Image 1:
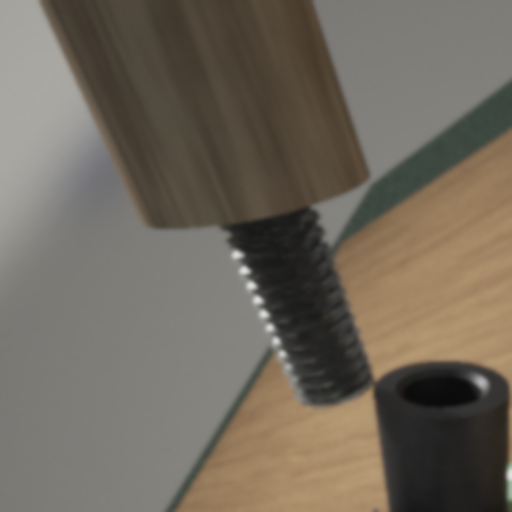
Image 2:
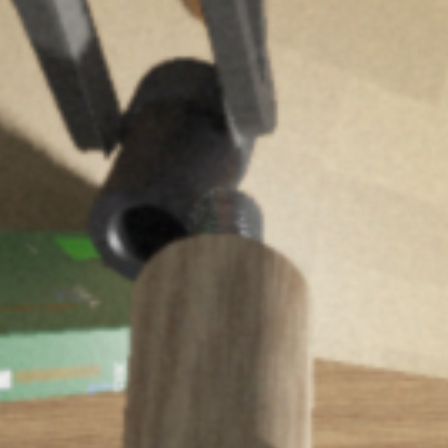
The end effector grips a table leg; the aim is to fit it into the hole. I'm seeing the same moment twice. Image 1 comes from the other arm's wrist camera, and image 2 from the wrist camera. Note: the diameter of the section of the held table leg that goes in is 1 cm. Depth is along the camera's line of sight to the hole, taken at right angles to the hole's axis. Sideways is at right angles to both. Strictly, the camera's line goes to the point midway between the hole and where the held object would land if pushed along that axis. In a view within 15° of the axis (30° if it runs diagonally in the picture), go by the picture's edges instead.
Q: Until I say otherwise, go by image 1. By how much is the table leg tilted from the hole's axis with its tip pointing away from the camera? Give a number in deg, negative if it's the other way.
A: 2
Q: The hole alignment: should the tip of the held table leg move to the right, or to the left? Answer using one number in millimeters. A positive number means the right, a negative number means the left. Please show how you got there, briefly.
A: Tip at (337, 388), hole at (442, 386)
Gap along the axis ≈ 1.0 mm
Pushed straight in, it lands at (338, 396)
Its miss has a component of 104.8 px to the left
Scale that way ≈ 8.05 px/mm
Offset = 104.8 / 8.05 = 13.0 mm
=> 13.0
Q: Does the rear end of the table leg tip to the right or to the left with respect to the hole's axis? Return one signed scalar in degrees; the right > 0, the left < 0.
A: -10
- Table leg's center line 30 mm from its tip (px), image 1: (222, 97)
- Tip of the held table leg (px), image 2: (229, 218)
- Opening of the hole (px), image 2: (150, 239)
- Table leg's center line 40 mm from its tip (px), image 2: (219, 412)
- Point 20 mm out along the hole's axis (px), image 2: (115, 334)
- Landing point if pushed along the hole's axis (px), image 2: (230, 214)
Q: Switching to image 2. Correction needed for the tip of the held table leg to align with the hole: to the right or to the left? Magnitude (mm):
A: Left, 9.2 mm
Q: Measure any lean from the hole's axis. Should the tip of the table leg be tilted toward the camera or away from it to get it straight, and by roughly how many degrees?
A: Toward the camera, 8°
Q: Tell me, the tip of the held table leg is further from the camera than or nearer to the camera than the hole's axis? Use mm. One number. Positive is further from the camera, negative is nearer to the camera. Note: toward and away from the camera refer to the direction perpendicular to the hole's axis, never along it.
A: -9.2
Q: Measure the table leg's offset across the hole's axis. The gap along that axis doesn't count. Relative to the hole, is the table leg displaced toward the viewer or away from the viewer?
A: Toward the viewer
